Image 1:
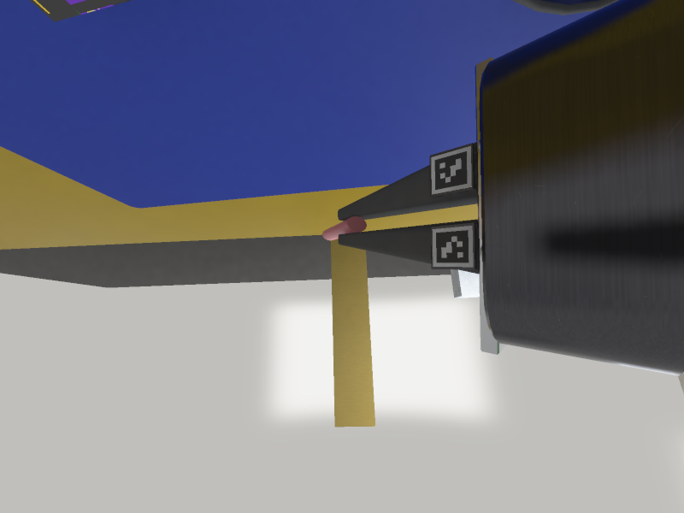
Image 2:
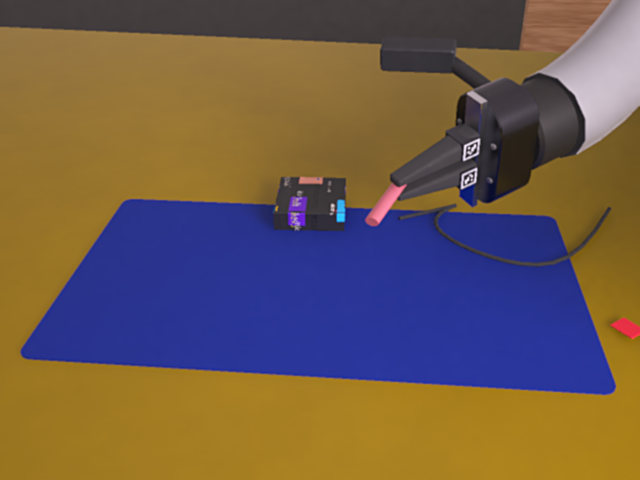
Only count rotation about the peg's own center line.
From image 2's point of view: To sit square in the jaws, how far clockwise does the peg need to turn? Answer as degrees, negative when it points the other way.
10

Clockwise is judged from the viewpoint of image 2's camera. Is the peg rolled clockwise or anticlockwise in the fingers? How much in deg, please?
10 deg anticlockwise

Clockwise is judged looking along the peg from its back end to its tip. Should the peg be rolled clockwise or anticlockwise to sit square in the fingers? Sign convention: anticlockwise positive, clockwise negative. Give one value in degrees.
10
